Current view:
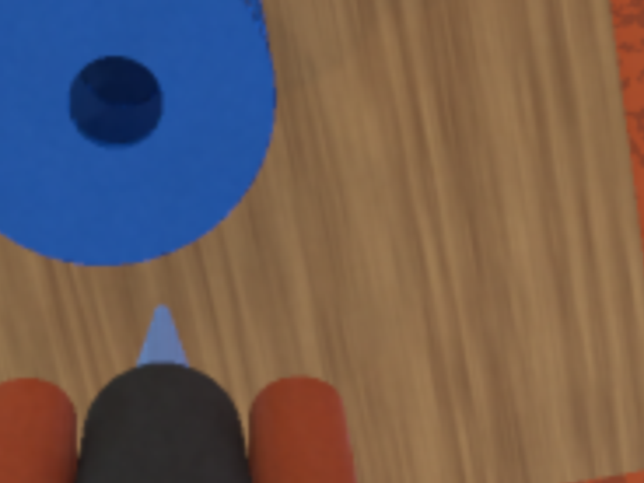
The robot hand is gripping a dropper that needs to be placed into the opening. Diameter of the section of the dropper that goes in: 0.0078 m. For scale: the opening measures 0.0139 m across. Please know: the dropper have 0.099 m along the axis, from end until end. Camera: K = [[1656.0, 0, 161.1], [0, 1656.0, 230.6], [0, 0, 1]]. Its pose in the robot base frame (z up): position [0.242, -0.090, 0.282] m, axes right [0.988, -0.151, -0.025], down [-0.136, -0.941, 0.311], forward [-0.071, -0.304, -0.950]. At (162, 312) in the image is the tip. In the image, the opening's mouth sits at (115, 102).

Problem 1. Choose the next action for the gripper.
Tilt the dropper's rear end 8° down in the image, pivoting on its tip. Move the dropper 8.3 mm left and 7.5 mm up in the image. Then slide it straight in.
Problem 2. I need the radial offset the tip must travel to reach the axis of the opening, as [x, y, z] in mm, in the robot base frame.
[-7.1, 8.7, 0.0]
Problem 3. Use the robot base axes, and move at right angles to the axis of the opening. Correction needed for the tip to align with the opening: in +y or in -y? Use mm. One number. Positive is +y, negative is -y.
8.7
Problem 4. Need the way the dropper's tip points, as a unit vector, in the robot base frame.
[-0.05, -0.14, -0.99]
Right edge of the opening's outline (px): (163, 103)
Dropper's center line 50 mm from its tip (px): (162, 452)
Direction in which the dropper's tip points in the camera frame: [0.00, -0.17, 0.99]
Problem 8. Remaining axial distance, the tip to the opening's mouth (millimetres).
Hard to tell when looking along the axis: roughly 50 to 75 mm. A look from the side would help.
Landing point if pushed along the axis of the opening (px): (173, 153)
